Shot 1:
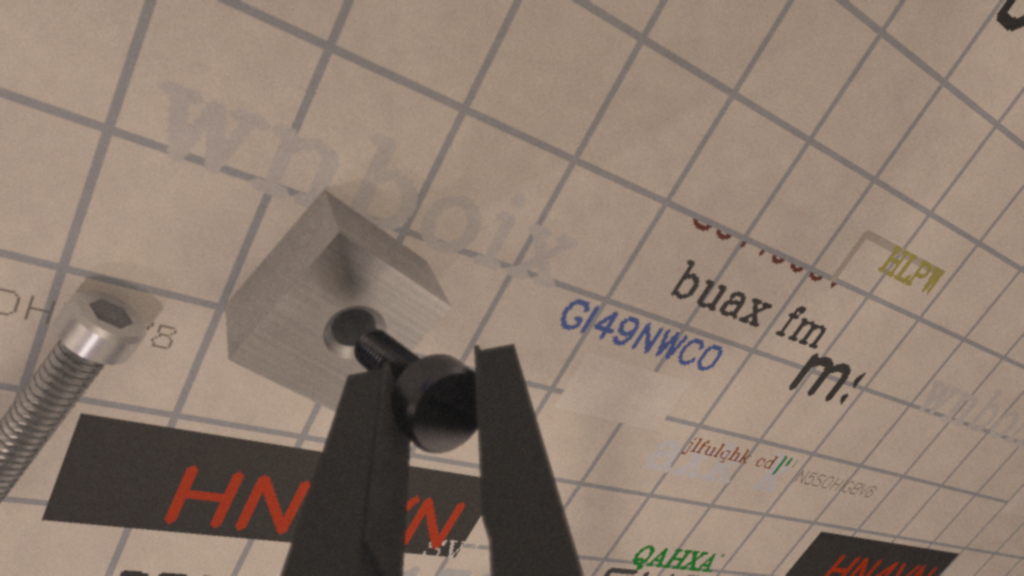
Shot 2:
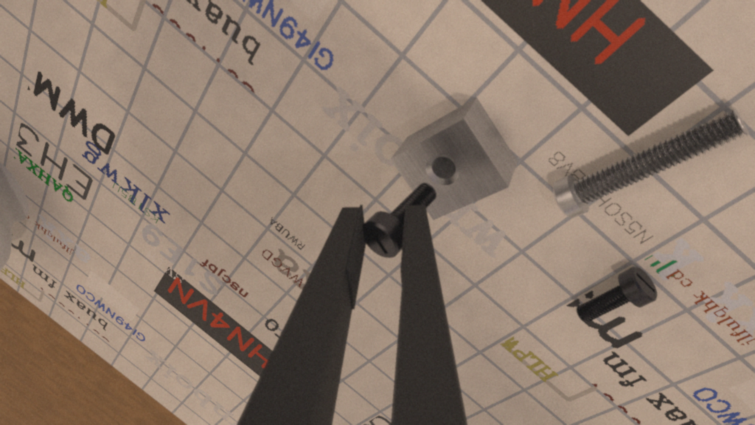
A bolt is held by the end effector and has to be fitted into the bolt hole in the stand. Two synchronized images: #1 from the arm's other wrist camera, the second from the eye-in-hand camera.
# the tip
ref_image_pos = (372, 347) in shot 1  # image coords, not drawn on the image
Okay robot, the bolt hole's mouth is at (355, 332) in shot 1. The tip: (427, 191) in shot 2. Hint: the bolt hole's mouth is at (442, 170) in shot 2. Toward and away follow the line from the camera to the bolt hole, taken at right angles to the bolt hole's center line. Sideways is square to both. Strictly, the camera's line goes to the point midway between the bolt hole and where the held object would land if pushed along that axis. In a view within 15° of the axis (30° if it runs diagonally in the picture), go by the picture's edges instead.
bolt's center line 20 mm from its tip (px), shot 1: (419, 386)
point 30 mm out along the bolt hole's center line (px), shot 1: (384, 425)
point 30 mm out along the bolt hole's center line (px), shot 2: (418, 211)
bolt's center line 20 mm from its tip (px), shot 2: (396, 222)
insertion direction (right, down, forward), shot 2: [0.36, -0.52, 0.78]
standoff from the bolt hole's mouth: 11.3 mm
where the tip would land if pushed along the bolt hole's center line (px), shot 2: (436, 176)
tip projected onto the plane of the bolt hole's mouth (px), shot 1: (361, 316)

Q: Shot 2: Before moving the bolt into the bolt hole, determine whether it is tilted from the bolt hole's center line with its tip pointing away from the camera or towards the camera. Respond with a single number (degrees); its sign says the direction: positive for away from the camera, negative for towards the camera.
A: -14

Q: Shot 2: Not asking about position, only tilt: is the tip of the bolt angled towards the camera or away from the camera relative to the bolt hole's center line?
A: towards

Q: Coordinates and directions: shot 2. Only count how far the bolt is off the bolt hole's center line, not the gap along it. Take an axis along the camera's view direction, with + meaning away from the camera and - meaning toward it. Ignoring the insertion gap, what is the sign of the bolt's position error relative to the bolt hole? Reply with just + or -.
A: +

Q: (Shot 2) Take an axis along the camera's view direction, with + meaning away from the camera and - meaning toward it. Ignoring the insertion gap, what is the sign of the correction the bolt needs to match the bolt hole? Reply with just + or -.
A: -
